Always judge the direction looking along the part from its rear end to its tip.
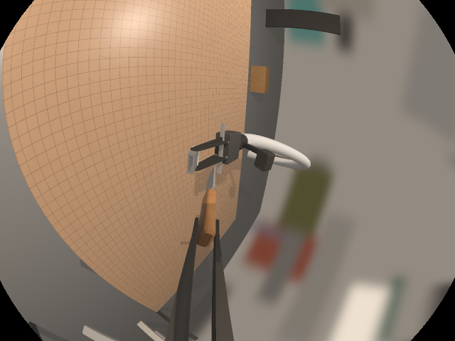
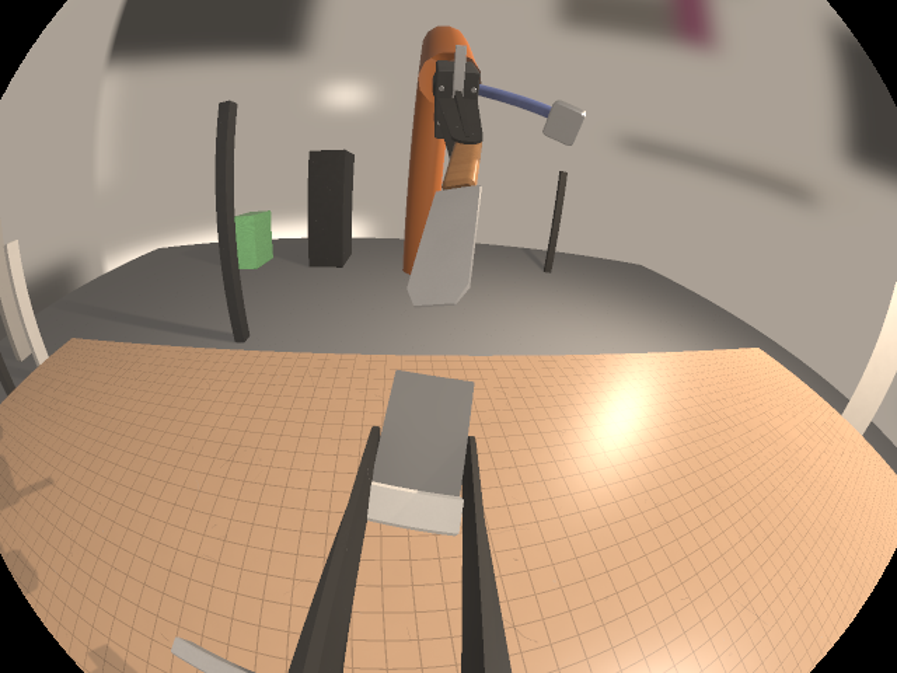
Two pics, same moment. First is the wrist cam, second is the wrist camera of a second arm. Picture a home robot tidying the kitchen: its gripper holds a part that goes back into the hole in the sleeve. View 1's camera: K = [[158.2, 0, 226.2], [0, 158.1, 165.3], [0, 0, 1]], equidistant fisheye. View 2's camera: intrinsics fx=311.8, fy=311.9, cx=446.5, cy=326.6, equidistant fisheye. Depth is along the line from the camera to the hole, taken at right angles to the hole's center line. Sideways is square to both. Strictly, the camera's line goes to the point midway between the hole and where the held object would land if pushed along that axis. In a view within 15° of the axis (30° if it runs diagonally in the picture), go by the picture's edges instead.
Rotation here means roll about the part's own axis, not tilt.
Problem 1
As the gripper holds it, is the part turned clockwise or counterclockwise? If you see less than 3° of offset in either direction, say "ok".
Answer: clockwise
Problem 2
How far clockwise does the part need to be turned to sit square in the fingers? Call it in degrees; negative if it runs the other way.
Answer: -19
